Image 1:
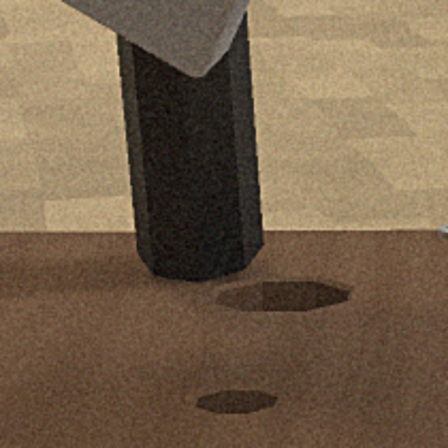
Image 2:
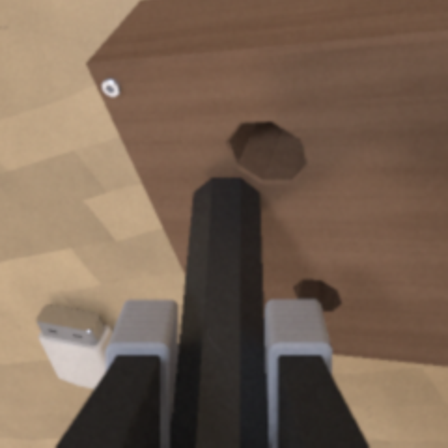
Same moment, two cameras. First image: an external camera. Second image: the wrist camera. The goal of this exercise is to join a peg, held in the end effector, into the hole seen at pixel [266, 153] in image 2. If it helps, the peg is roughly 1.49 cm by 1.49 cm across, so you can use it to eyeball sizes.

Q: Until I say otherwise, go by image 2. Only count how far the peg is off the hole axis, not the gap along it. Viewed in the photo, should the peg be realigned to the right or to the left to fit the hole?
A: Right
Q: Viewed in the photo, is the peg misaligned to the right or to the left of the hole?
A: Left
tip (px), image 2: (226, 202)
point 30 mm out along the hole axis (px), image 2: (220, 270)
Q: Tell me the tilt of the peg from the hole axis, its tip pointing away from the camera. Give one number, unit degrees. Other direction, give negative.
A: +9
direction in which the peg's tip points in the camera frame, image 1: [0.03, 0.93, 0.37]
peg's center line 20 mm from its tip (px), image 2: (224, 276)
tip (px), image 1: (200, 249)
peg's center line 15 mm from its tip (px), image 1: (191, 145)
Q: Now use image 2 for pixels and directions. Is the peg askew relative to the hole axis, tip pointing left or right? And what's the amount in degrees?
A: 15° left
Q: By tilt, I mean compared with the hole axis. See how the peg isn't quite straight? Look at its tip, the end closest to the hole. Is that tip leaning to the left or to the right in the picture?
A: Left
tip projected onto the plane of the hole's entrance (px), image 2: (230, 194)
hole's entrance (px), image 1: (282, 293)
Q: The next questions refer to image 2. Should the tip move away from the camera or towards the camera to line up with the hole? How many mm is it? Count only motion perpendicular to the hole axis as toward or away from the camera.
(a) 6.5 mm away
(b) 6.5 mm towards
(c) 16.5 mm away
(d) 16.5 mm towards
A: d
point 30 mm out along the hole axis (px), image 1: (278, 49)
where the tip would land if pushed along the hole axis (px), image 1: (201, 269)
